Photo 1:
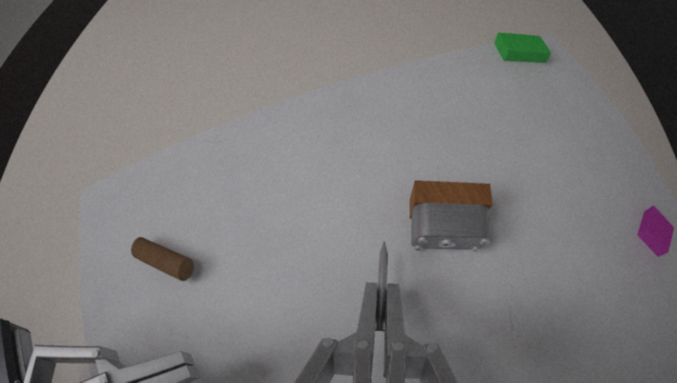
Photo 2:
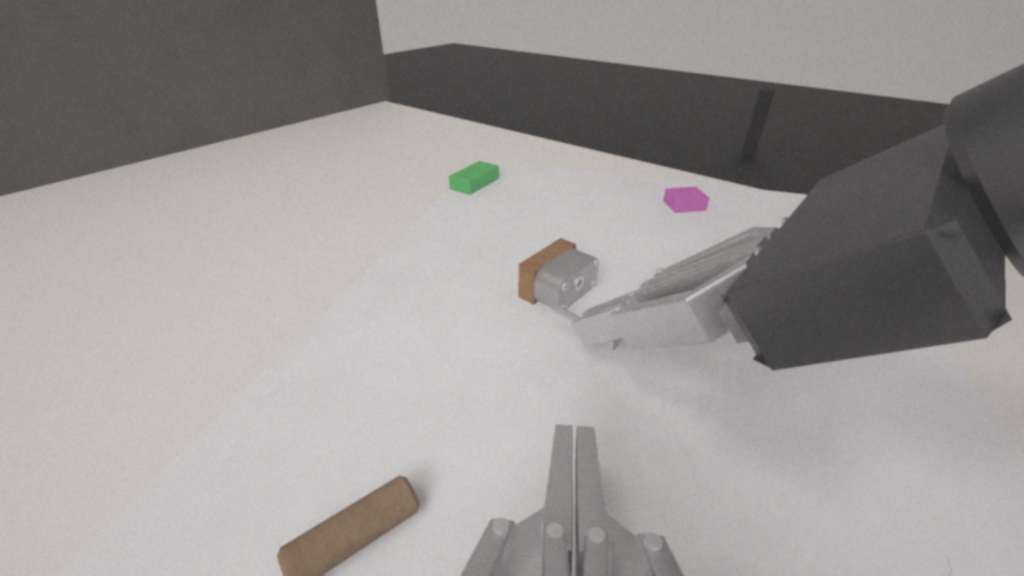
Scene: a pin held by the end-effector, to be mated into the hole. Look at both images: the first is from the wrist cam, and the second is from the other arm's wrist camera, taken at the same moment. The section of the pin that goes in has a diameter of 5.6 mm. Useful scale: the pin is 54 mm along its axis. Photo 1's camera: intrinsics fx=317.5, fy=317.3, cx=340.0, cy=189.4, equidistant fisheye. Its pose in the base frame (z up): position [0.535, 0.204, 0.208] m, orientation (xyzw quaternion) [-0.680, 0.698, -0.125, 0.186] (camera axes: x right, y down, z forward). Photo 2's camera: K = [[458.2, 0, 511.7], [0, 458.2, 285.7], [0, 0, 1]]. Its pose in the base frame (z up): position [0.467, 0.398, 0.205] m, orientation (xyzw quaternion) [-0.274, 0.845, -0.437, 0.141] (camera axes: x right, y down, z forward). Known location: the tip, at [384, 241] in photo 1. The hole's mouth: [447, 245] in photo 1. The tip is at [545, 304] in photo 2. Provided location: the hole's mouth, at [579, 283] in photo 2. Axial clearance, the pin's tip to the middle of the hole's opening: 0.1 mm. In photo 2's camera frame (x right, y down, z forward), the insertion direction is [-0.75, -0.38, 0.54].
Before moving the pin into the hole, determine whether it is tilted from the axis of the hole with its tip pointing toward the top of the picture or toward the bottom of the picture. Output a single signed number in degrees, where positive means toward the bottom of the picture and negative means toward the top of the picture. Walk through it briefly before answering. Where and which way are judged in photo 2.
Tip at [545, 304]
50 mm back along its center line: [612, 338]
If it were straight, that would be at [612, 338]
The difference has a component of 0.0 px toward the top of the picture
At about 1.69 px/mm, that's 0.0 / 1.69 = 0.0 mm
Its rear end leans asin(0.0 / 50) = 0° that way
=> 0
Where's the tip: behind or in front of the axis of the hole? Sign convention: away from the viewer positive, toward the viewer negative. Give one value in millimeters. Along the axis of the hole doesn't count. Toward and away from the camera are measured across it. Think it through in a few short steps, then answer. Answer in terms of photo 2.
Photo 2: tip at [545, 304], hole at [579, 283]
Photo 1: tip at [384, 241], hole at [447, 245]
Let g be the gap along the axis, d the offset away from photo 2's camera, and s the offset downward in photo 2
s ≈ 22.5 mm
In photo 2 it looks -14.4 mm out along the axis: 0.91 g + 0.42 d - 0.02 s = -14.4
In photo 1 it looks -37.8 mm across the axis (right is positive): 0.58 d - 0.81 s = -37.8
Solving: g = 0.2 mm, d = -33.7 mm
=> -33.7
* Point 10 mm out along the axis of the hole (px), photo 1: [447, 260]
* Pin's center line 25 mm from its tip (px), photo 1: [382, 282]
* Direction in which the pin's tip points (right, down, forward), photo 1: [0.09, -0.90, 0.42]
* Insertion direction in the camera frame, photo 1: [0.09, -0.90, 0.42]
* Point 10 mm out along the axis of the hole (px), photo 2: [591, 289]
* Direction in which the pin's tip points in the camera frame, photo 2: [-0.75, -0.38, 0.54]
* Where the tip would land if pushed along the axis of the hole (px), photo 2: [545, 303]
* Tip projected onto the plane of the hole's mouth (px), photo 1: [384, 240]
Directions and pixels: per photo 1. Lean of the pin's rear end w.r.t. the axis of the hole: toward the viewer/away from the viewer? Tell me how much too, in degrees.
0°
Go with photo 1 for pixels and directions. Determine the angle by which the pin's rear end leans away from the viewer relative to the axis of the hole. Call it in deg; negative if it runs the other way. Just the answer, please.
0
